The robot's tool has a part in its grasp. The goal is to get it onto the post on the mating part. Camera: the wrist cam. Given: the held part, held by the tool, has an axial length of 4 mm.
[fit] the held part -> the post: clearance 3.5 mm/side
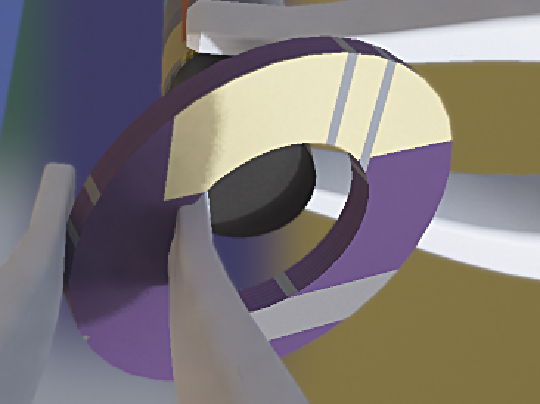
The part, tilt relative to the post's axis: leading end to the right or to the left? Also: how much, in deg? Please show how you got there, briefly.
Leading end at (256, 213)
10 mm back along its center line: (293, 264)
If it were straight, that would be at (262, 262)
The difference has a component of 31.0 px to the right
At about 7.85 px/mm, that's 31.0 / 7.85 = 3.9 mm
Its back end leans asin(3.9 / 10) = 23° that way, so its leading end points to the left
So: Left, 23 degrees
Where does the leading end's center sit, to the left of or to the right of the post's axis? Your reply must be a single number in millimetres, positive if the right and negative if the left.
+1.7
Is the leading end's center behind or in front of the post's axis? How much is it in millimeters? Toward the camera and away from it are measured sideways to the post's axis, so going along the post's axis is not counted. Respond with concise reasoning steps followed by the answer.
Leading end at (256, 213), post at (240, 180)
Gap along the axis ≈ 16.1 mm
Pushed straight on, it lands at (248, 146)
Its miss has a component of 33.2 px toward the viewer
Scale that way ≈ 5.25 px/mm
Offset = 33.2 / 5.25 = 6.3 mm
So: In front, 6.3 mm
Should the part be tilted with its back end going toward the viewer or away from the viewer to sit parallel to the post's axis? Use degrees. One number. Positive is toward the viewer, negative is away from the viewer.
+9
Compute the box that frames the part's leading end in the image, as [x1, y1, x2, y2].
[60, 35, 432, 358]
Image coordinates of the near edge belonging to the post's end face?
(233, 118)
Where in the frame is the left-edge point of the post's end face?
(167, 187)
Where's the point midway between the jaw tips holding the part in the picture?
(122, 207)
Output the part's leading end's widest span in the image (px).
417 px
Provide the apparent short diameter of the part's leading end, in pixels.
263 px
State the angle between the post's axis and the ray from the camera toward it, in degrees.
37 degrees
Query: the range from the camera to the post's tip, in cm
14.5 cm
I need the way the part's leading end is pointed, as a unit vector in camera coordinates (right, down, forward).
[-0.35, -0.52, 0.78]
